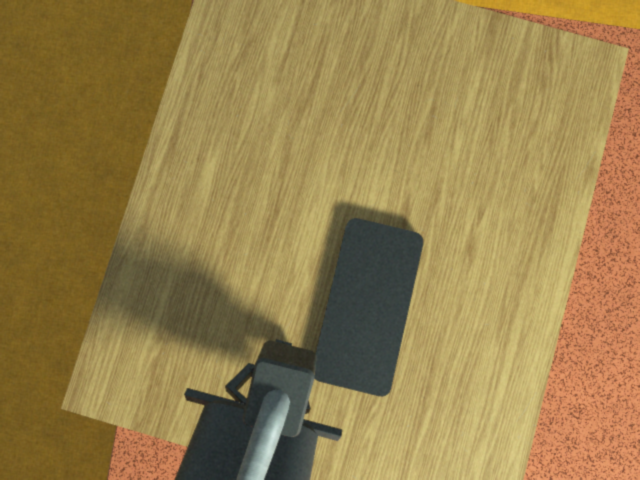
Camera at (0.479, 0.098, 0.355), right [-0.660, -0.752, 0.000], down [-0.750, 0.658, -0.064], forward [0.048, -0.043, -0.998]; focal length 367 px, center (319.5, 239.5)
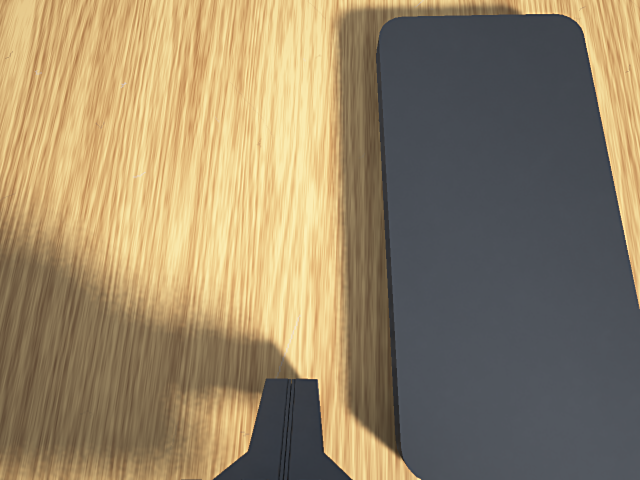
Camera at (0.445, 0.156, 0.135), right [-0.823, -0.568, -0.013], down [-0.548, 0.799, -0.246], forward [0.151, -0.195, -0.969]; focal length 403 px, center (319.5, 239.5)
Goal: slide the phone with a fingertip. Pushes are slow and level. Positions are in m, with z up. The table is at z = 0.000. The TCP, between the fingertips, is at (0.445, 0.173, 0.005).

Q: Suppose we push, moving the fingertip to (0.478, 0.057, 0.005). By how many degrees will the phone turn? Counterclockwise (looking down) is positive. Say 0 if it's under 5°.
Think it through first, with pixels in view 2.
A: The push goes from (292, 388) to (401, 63).
In view 2, it goes mostly up.
The center of mass is at (498, 219).
The push's line passes left of the center of mass.
Pushing up, left of the center of mass, turns it clockwise.
Answer: -11

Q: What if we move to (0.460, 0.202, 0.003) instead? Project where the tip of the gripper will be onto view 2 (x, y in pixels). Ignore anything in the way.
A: (196, 442)
